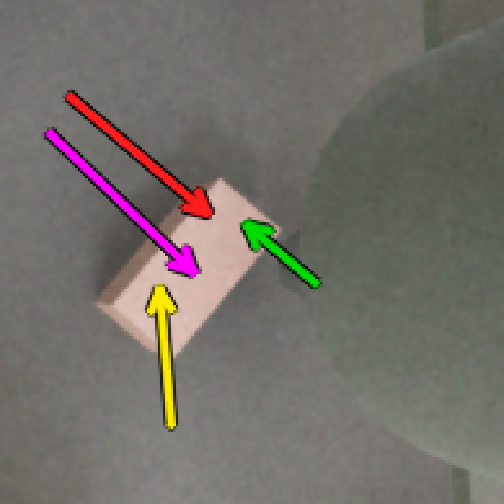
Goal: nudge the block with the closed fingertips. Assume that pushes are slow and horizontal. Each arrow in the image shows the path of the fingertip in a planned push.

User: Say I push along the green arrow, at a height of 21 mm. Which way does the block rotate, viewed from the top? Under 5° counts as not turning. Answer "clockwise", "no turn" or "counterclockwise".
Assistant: counterclockwise
